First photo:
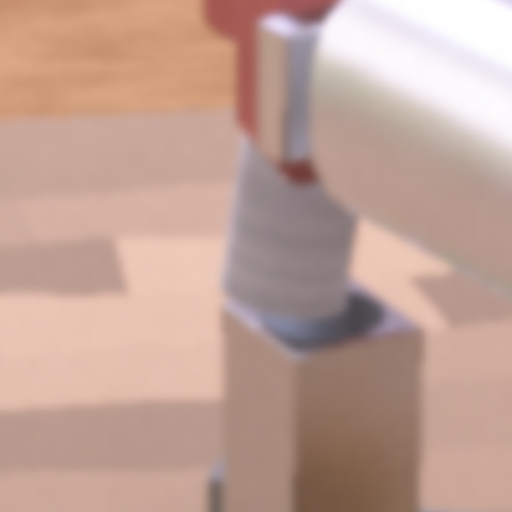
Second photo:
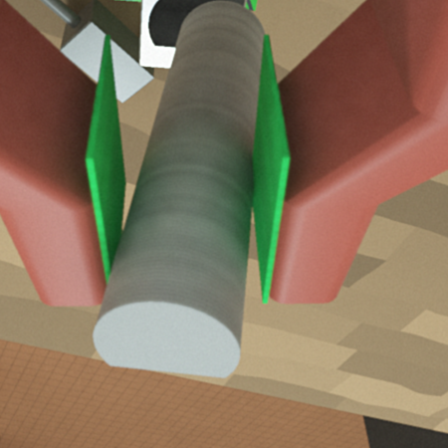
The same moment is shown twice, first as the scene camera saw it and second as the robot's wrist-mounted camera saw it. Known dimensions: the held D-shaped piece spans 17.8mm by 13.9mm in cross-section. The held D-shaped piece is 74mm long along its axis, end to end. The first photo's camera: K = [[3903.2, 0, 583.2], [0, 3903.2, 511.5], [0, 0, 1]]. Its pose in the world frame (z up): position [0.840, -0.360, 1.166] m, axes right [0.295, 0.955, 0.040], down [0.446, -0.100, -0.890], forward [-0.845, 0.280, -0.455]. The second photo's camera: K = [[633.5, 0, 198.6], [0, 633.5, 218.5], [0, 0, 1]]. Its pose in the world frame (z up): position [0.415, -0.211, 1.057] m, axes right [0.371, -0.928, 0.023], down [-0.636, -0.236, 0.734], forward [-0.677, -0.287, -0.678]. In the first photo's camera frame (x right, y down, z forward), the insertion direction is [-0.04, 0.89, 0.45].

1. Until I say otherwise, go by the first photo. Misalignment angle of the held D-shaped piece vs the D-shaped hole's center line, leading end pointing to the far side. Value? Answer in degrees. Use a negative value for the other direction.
-2.2
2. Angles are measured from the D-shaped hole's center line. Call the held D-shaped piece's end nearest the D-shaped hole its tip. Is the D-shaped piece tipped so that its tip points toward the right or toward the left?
Its tip points toward the left.
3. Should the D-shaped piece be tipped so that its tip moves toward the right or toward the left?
Its tip should move toward the right.
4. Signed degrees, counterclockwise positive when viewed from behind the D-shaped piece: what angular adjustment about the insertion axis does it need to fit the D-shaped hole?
-5.5
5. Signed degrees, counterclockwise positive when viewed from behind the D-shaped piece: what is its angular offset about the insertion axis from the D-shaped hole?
+5.5
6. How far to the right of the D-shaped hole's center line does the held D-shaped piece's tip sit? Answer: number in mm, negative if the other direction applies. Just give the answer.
-6
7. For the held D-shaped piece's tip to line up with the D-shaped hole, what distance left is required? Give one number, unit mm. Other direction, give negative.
-6
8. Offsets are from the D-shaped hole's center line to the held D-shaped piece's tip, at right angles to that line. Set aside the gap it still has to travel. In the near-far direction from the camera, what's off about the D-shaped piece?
It's too near the camera.
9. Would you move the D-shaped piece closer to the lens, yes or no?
No
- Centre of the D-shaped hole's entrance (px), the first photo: [322, 313]
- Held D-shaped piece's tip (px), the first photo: [282, 293]
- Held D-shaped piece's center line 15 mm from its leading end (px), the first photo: [298, 193]
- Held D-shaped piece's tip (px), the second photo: [222, 42]
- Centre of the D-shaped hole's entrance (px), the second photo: [191, 27]
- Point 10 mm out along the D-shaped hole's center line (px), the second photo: [192, 54]
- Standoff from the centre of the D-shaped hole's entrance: 4 mm
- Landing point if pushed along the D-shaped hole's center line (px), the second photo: [221, 31]
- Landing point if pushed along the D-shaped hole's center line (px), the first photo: [282, 321]
